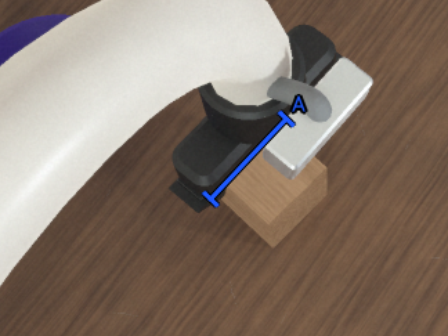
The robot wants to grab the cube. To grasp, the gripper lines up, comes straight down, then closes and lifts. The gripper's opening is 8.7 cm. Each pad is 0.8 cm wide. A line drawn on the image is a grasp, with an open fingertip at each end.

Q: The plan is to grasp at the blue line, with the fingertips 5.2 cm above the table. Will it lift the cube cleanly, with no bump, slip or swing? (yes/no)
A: yes
